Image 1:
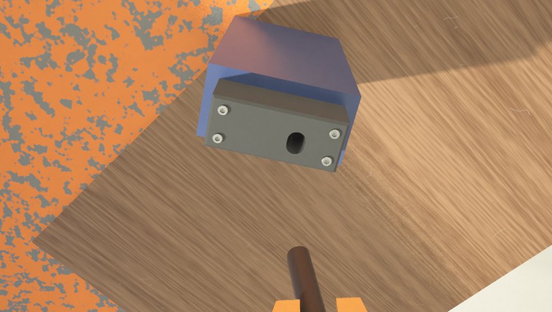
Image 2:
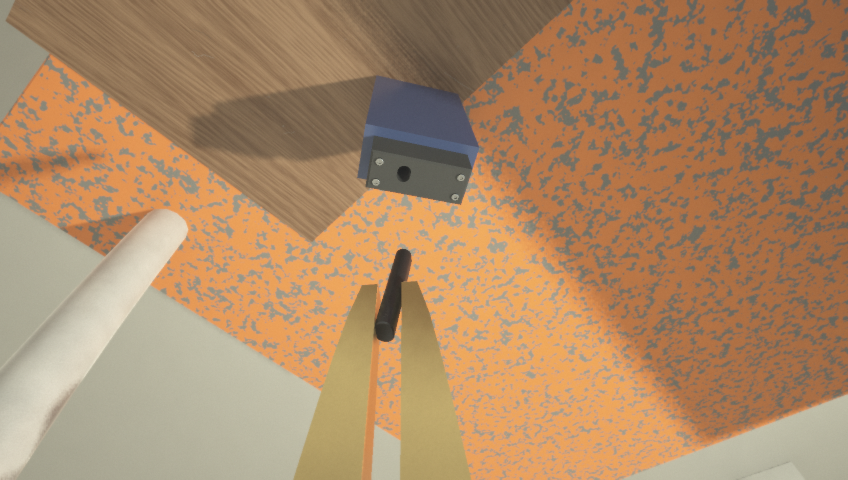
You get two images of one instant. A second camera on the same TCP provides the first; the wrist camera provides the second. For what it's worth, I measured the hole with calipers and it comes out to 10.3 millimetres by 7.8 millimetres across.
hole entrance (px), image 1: (295, 143)
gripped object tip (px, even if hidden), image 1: (298, 257)
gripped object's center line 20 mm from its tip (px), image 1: (311, 308)
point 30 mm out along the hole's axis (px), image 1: (296, 175)
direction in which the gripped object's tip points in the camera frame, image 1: [-0.12, -0.46, 0.88]
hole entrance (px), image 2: (403, 174)
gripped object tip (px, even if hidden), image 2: (404, 257)
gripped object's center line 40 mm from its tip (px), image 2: (386, 323)
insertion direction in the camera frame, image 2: [-0.04, -0.56, 0.83]
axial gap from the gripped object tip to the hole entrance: 81.0 mm
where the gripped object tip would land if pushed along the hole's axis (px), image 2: (403, 173)
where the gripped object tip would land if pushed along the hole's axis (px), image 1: (295, 144)
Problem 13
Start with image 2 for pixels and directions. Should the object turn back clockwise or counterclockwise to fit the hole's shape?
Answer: clockwise
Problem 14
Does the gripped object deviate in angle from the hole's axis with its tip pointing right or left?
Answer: right
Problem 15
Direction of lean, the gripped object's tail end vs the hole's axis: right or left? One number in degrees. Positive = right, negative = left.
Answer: -8
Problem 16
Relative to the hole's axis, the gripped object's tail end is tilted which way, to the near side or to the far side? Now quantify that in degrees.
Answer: near side, 3°
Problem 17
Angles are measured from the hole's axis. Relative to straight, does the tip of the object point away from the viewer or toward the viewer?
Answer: away
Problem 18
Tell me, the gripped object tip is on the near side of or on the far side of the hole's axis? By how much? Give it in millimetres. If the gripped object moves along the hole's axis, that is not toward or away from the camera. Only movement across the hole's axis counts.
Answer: near side, 0.3 mm
